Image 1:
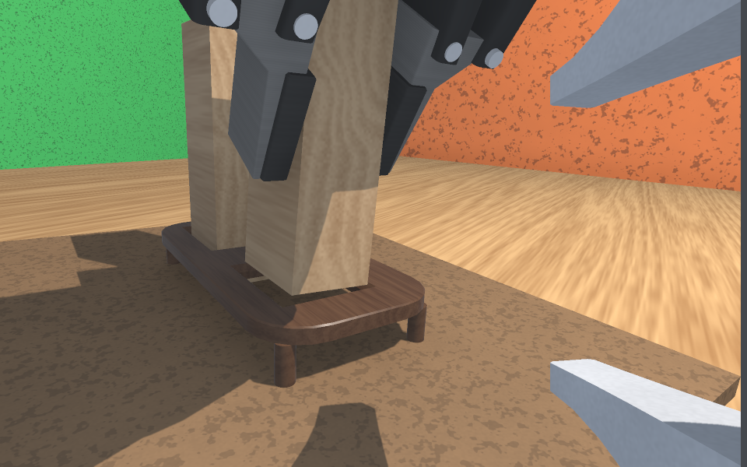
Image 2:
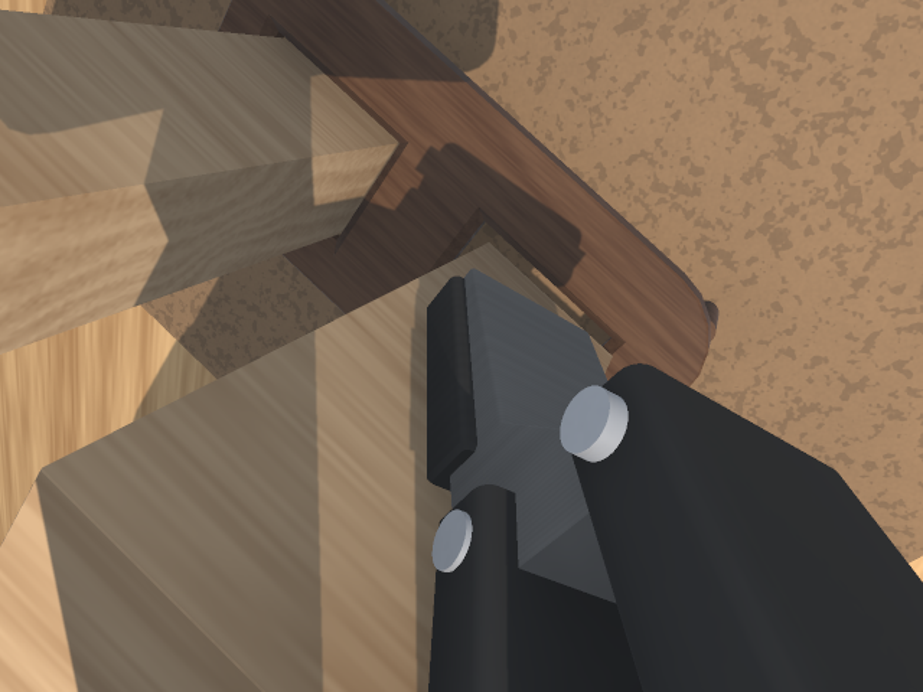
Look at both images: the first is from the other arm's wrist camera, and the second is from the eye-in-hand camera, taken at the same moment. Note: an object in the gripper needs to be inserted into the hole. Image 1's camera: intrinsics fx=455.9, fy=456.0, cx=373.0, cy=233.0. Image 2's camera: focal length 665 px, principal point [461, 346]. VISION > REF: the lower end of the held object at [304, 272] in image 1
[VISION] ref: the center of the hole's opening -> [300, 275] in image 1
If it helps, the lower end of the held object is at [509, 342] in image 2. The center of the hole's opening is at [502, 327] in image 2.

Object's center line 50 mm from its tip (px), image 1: [318, 88]
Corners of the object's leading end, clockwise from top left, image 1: [244, 261], [313, 255], [367, 284], [291, 295]
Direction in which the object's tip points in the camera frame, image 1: [-0.11, 0.97, 0.21]
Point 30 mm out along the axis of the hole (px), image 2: [436, 391]
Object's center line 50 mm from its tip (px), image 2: [390, 466]
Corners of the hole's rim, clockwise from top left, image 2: [480, 222], [609, 341], [523, 423], [407, 314]
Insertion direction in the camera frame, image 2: [0.38, -0.34, 0.86]
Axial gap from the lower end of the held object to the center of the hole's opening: 1.8 mm
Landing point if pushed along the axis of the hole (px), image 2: [513, 339]
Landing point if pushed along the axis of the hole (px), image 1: [303, 278]

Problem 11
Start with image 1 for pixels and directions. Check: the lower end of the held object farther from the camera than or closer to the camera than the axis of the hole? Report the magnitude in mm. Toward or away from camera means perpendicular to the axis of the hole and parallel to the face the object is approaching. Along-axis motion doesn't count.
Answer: Closer, 2.7 mm

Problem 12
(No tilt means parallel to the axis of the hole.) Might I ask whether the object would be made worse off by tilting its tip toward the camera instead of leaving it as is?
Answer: Yes

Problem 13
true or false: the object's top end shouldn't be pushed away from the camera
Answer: true

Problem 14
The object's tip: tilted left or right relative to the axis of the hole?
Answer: Left

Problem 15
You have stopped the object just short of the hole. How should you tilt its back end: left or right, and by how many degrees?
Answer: Left, 3°
